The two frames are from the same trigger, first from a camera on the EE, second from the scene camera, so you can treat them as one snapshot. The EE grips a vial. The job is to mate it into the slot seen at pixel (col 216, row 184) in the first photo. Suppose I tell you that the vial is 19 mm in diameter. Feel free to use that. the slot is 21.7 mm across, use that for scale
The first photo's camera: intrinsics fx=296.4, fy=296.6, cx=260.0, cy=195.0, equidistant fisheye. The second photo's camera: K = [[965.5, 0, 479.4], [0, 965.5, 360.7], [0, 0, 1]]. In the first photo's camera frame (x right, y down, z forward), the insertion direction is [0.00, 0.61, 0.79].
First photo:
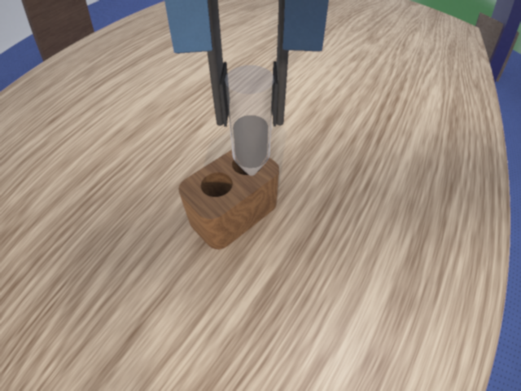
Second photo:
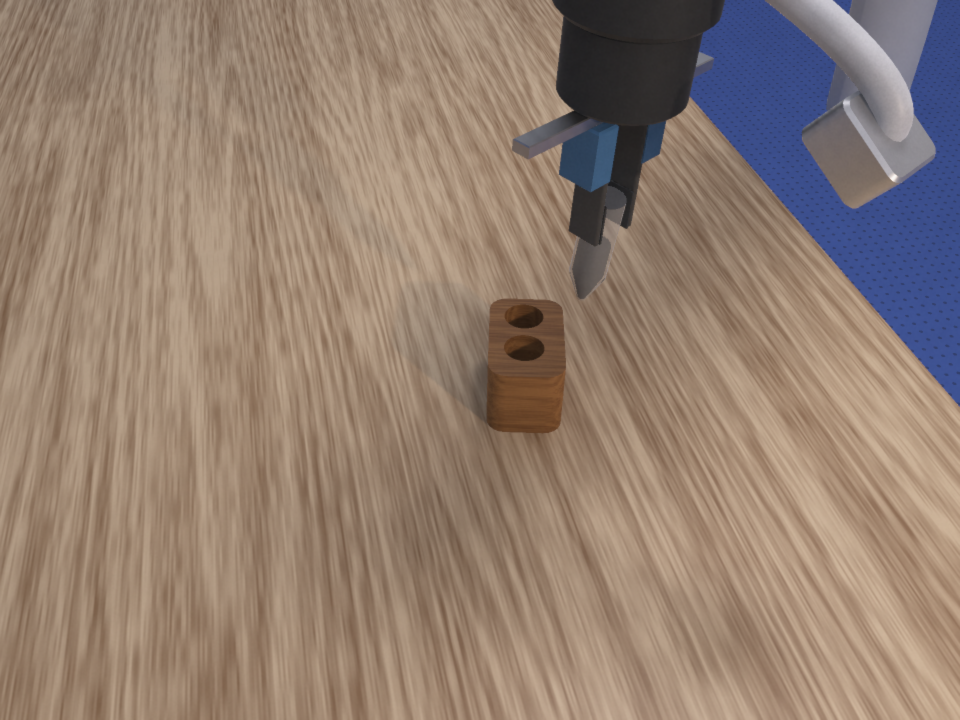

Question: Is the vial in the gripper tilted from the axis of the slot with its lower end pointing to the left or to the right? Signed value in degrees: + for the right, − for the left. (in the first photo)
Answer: 1
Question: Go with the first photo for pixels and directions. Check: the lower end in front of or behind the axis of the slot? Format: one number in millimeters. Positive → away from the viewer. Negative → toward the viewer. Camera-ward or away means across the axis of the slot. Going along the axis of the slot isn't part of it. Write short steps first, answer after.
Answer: The first photo: lower end at (251, 172), slot at (216, 184)
The second photo: lower end at (581, 297), slot at (524, 347)
Let g be the gap along the axis, d the offset away from the first photo's camera, and s the offset to the right in the first photo
s ≈ 21.9 mm
In the first photo it looks 3.4 mm out along the axis: 0.65 g + 0.75 d - 0.06 s = 3.4
In the second photo it looks 27.9 mm across the axis (right is positive): -0.84 d + 0.55 s = 27.9
Solving: g = 29.0 mm, d = -18.9 mm
=> -18.9
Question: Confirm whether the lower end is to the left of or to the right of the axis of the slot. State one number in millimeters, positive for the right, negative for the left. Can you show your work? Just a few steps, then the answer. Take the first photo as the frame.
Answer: Lower end at (251, 172), slot at (216, 184)
Gap along the axis ≈ 29.4 mm
Pushed straight in, it lands at (252, 203)
Its miss has a component of 33.7 px to the right
Scale that way ≈ 1.54 px/mm
Offset = 33.7 / 1.54 = 21.9 mm
=> 21.9
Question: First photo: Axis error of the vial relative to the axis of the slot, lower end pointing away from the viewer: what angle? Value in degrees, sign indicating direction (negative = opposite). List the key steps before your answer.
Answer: If it were straight, the vial would be seen about 42° from end-on
It's seen about 35° from end-on
Its top leans 42 - 35 = 7° toward the viewer, so its lower end points away from the viewer
=> 7
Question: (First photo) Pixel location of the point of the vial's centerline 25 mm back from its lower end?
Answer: (250, 142)
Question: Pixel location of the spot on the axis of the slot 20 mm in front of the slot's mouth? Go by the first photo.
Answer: (213, 163)
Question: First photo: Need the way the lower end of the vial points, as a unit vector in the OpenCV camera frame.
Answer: [-0.01, 0.50, 0.86]
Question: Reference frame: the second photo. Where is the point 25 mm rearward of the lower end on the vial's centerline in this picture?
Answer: (590, 260)
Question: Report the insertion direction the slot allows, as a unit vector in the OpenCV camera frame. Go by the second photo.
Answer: [-0.02, 0.76, 0.65]
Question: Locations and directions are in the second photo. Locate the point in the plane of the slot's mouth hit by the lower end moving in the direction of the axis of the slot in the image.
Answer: (576, 341)
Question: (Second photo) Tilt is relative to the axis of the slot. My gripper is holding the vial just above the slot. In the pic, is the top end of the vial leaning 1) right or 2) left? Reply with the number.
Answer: 1
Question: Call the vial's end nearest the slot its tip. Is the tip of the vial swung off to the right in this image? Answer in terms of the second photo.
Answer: No.
